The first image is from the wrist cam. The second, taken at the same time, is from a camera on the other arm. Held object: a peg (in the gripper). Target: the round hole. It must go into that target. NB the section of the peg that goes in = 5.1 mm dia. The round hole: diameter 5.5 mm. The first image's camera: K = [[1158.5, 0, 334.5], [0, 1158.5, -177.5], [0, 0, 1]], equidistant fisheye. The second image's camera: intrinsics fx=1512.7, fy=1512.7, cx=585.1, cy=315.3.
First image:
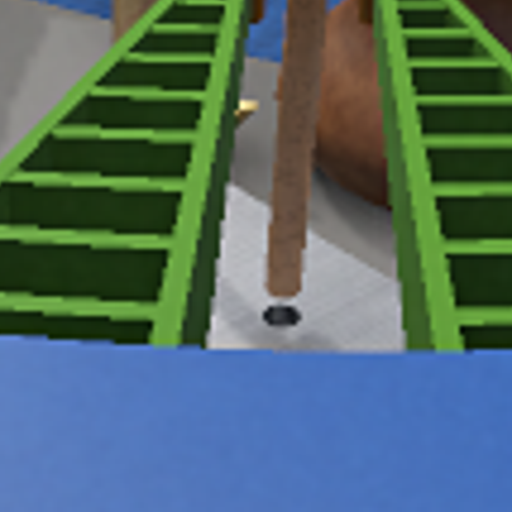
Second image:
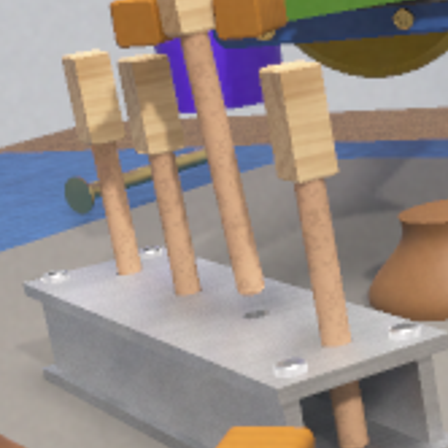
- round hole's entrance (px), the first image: [281, 315]
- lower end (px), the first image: [282, 292]
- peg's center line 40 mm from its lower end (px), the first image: [304, 31]
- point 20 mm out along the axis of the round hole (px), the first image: [285, 197]
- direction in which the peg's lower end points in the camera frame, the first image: [-0.09, 0.97, 0.22]
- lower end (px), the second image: [252, 293]
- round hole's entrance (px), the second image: [256, 314]
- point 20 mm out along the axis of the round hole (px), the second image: [236, 210]
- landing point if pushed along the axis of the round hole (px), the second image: [256, 314]
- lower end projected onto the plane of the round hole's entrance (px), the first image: [281, 315]
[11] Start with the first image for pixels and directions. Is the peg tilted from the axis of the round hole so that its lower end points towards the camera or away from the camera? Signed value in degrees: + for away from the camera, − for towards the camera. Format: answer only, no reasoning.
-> 0
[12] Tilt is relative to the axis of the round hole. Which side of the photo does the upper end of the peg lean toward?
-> The right.
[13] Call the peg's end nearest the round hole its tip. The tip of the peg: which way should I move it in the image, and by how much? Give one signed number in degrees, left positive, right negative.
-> -2°
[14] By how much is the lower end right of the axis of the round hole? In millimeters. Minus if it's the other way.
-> 0
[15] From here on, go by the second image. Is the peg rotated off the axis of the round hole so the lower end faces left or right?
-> right
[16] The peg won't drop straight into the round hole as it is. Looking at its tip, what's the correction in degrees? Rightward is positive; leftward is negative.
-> -2°
